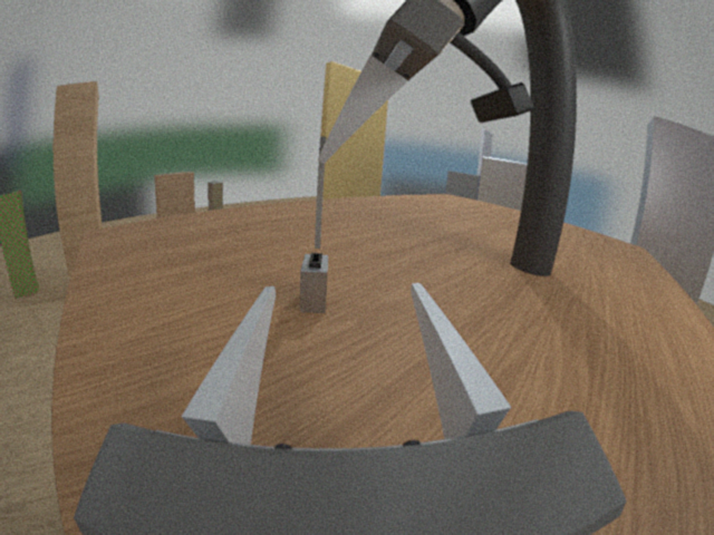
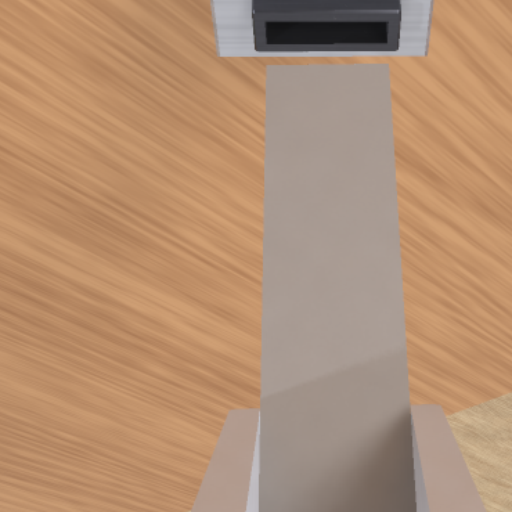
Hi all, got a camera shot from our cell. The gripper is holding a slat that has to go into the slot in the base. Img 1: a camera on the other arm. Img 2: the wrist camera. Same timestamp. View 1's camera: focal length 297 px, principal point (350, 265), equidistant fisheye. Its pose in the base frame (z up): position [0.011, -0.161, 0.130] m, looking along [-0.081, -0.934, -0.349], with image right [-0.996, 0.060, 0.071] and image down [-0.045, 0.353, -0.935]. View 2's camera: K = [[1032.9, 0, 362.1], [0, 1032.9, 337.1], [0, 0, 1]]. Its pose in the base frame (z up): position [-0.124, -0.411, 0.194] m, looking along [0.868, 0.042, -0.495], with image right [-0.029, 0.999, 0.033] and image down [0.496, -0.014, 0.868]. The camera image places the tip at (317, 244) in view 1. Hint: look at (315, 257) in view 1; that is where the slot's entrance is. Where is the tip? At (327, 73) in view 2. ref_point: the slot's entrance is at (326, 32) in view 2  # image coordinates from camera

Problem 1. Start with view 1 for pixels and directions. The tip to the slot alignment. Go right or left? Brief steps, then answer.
Tip at (317, 244), slot at (315, 257)
Gap along the axis ≈ 11.8 mm
Pushed straight in, it lands at (317, 257)
Its miss has a component of 1.5 px right
Scale that way ≈ 1.13 px/mm
Offset = 1.5 / 1.13 = 1.3 mm
Final answer: Left
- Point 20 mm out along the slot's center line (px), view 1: (316, 235)
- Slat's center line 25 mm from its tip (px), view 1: (318, 216)
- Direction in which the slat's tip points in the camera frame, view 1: [-0.07, 0.93, 0.35]
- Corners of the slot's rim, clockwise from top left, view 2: (264, 21), (388, 21), (387, 43), (266, 44)
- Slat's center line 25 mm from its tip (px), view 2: (330, 179)
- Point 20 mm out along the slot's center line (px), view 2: (328, 111)
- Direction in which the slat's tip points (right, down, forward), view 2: [-0.03, -0.87, 0.49]
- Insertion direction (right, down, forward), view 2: [-0.03, -0.87, 0.49]
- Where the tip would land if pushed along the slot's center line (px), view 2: (326, 27)
